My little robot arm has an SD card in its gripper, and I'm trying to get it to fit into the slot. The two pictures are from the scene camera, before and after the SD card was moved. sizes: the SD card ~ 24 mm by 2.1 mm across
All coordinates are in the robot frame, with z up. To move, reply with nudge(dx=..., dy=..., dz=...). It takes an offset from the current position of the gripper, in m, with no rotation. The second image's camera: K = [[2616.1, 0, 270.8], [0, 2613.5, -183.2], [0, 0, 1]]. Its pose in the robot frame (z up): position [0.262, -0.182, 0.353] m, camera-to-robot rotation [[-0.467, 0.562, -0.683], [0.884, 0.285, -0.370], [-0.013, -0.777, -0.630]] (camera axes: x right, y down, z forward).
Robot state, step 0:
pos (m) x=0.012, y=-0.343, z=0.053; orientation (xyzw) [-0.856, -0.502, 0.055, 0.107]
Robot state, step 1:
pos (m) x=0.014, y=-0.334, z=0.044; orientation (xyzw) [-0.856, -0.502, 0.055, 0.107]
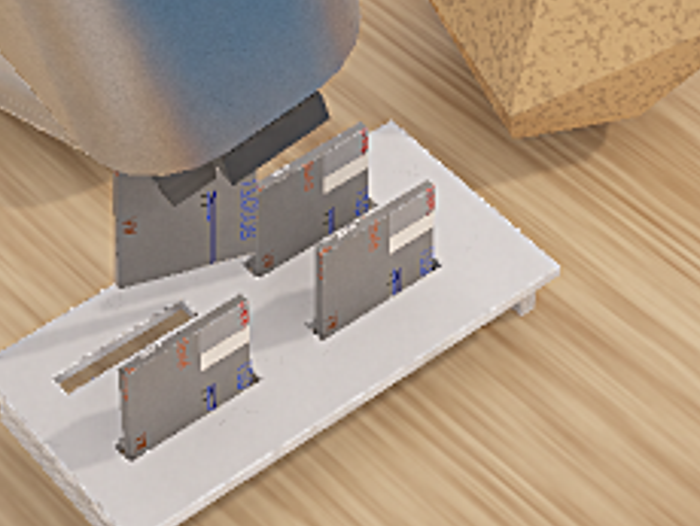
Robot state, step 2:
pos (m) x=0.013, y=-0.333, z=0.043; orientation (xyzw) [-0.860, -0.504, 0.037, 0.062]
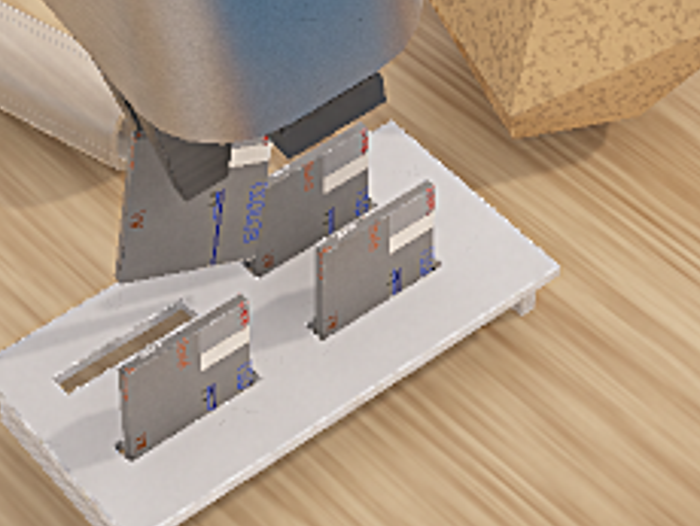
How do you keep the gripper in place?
nudge(dx=0.000, dy=0.000, dz=0.000)

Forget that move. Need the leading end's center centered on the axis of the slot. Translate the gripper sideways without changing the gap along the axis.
nudge(dx=0.012, dy=-0.005, dz=0.000)
